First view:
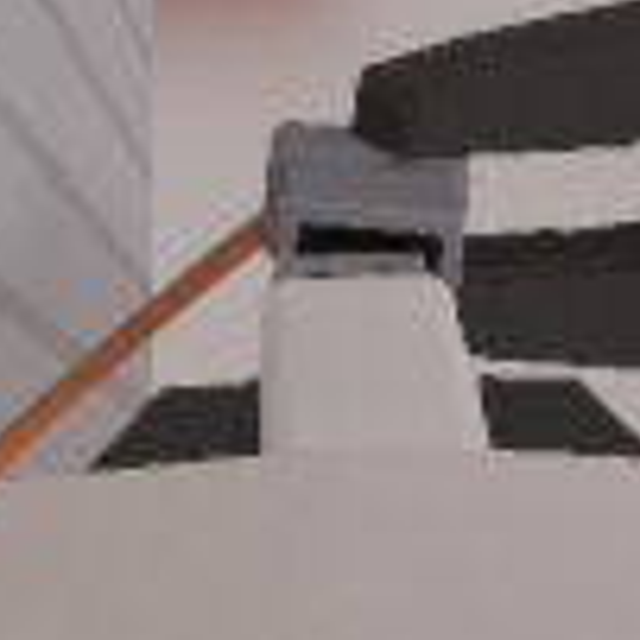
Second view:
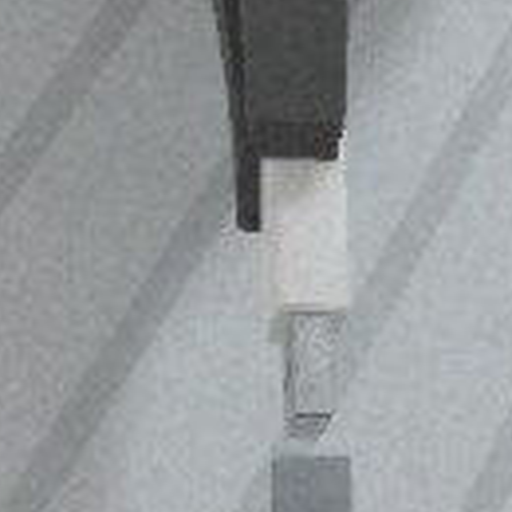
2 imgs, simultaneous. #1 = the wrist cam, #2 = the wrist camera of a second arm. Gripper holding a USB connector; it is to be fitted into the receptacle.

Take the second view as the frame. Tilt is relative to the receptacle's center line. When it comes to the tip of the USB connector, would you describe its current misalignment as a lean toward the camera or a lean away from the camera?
Away

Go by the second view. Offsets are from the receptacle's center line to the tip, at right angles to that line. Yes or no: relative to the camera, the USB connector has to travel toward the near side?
Yes

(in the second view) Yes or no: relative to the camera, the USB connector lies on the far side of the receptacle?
Yes
